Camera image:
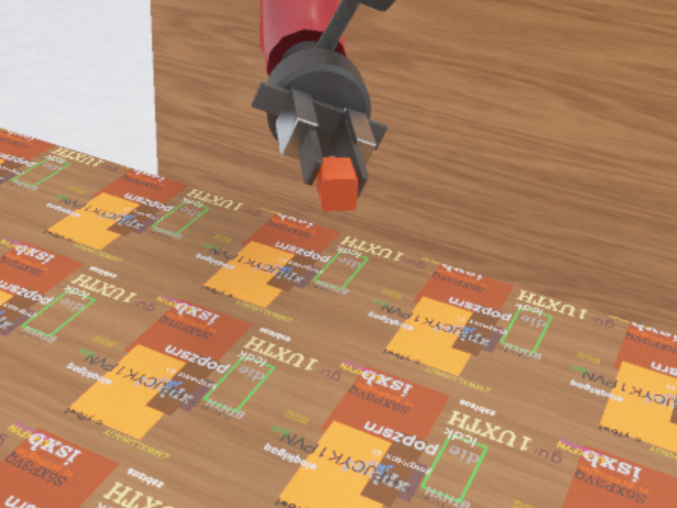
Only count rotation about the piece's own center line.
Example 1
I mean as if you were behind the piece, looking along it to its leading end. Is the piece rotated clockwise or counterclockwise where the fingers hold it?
clockwise
